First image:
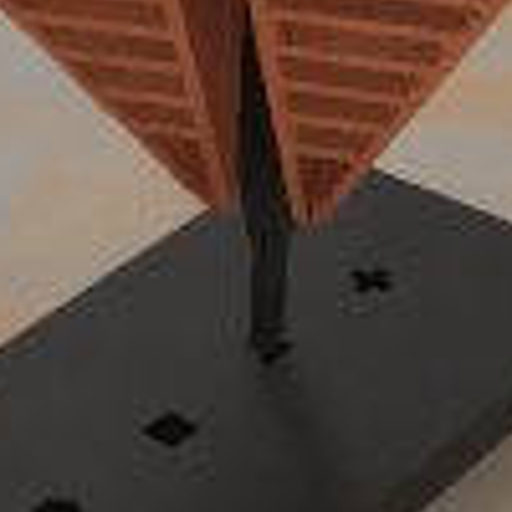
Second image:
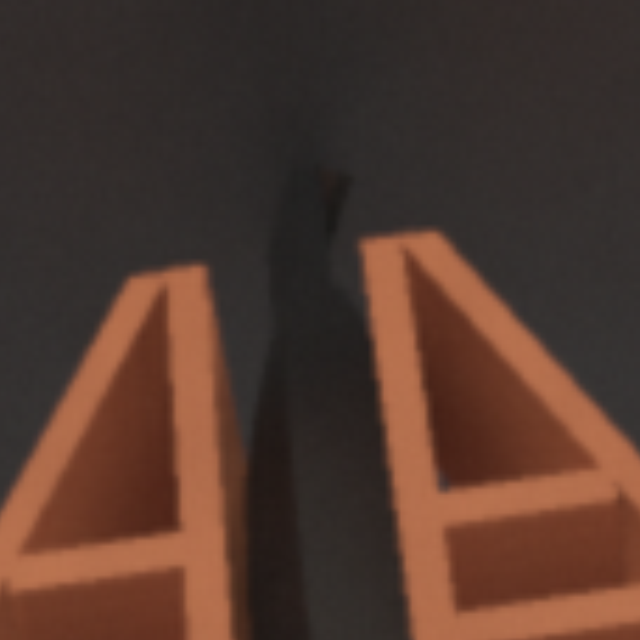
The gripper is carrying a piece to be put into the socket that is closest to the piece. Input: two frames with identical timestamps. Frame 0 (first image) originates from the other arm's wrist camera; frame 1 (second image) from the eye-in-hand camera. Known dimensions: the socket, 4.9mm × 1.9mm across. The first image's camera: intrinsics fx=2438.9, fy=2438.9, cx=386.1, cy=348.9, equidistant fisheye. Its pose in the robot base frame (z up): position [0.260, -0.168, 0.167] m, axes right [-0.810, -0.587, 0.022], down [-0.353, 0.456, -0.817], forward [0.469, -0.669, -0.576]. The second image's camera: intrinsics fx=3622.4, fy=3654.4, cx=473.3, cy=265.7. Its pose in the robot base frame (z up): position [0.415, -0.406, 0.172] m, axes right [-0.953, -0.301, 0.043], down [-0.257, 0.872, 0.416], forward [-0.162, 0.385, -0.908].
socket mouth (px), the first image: (275, 352)
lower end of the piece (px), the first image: (266, 341)
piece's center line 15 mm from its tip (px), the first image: (271, 225)
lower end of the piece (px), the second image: (293, 211)
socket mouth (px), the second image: (320, 216)
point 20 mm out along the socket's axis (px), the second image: (322, 406)
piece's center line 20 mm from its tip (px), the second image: (309, 394)
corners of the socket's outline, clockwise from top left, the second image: (315, 166), (353, 176), (324, 266), (287, 256)
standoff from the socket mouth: 0.7 mm
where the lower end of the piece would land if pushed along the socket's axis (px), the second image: (293, 205)
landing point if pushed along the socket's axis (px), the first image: (266, 346)
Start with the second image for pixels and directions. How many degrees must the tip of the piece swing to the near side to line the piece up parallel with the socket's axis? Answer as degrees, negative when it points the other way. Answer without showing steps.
1
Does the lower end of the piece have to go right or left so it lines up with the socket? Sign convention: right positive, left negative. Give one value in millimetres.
1.3
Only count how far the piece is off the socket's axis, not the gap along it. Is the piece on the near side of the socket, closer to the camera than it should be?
Yes
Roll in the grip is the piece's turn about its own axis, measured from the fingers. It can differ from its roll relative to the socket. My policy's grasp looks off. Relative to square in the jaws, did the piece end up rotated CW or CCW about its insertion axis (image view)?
CW
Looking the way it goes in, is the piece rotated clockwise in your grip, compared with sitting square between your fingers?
Yes
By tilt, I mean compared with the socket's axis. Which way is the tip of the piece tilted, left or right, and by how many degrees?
Left, 2 degrees
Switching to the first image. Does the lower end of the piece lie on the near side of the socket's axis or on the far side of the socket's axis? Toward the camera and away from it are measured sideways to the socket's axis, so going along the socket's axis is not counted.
far side
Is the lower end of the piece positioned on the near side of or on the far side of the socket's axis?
far side
